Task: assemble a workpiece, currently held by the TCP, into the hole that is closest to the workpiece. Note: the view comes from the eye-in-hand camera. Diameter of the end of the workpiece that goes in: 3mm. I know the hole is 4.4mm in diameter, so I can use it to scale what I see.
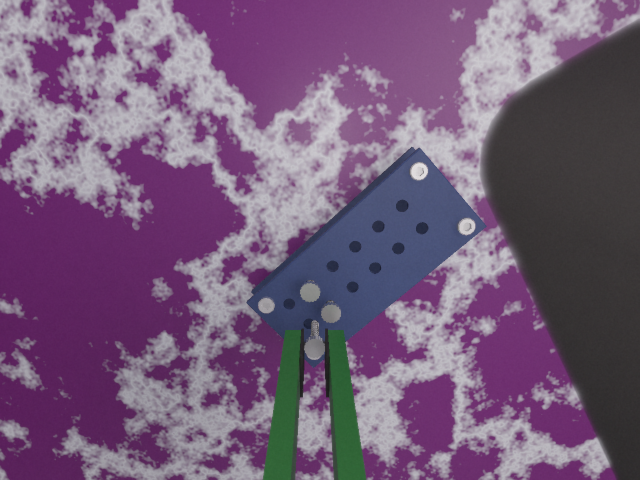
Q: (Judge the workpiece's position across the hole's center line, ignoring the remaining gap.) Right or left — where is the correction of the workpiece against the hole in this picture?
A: Left
